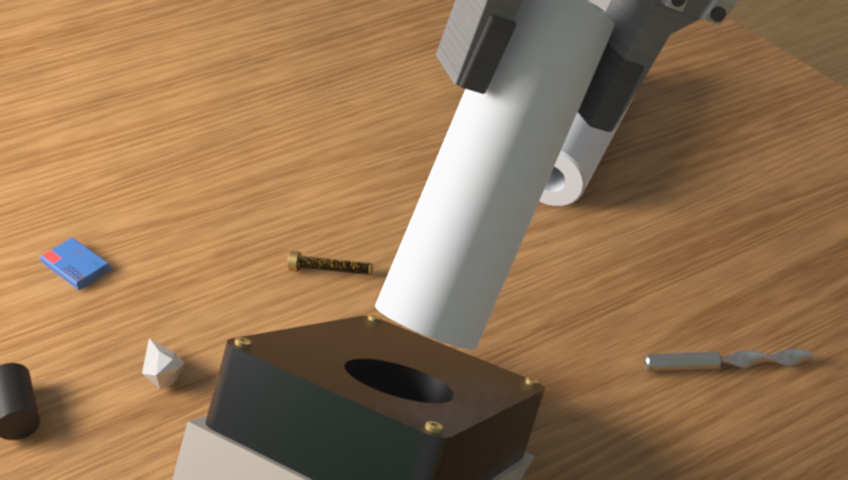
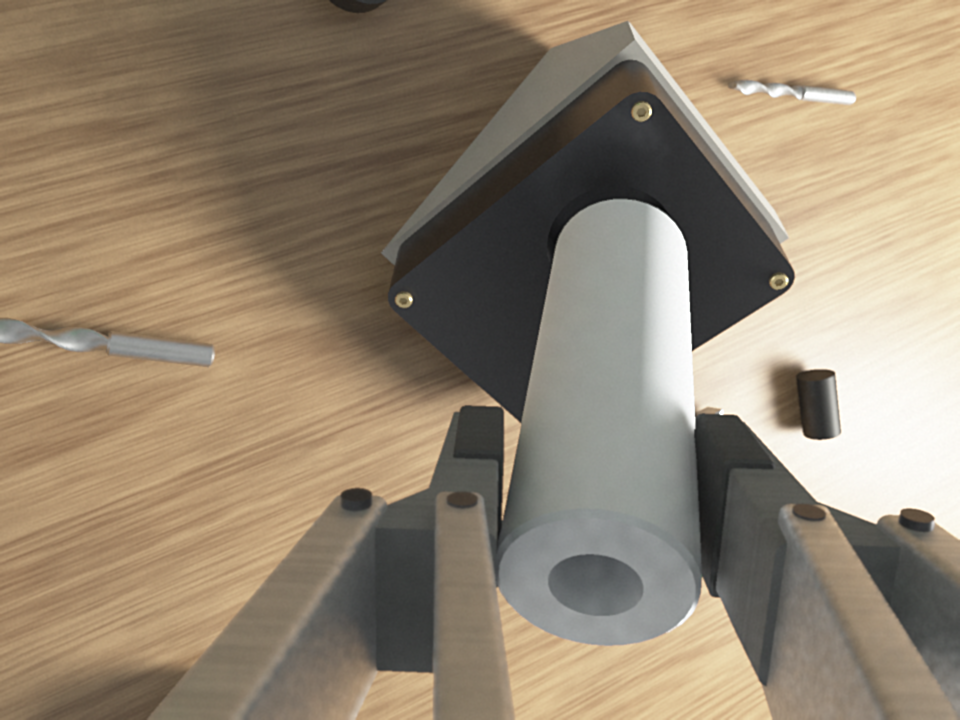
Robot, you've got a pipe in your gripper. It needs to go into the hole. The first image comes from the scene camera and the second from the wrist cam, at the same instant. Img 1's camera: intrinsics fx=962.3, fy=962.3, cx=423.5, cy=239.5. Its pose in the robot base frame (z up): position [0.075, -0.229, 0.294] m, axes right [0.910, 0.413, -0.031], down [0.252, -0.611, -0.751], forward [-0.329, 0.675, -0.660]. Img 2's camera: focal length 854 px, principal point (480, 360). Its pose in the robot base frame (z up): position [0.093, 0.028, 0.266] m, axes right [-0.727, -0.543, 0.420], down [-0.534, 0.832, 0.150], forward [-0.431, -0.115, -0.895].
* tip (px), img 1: (426, 326)
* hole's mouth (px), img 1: (399, 380)
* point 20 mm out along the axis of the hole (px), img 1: (416, 322)
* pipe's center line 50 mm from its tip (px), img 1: (488, 179)
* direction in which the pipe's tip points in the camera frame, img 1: [-0.39, 0.92, 0.07]
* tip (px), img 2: (619, 258)
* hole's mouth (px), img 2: (610, 244)
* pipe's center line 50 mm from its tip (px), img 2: (611, 371)
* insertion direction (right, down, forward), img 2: [0.03, -0.59, 0.81]
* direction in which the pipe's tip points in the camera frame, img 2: [0.17, -0.59, 0.79]
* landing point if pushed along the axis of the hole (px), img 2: (612, 222)
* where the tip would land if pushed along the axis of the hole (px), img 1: (407, 388)
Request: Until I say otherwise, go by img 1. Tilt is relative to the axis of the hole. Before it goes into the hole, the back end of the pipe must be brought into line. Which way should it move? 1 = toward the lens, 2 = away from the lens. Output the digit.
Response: 1
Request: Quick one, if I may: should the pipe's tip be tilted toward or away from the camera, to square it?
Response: Away
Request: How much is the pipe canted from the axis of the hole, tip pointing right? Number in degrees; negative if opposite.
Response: -6
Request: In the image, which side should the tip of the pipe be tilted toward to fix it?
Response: Right
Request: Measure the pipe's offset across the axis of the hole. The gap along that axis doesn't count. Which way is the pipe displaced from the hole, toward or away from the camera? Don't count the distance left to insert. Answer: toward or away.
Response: toward
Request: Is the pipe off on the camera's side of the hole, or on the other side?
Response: the camera's side
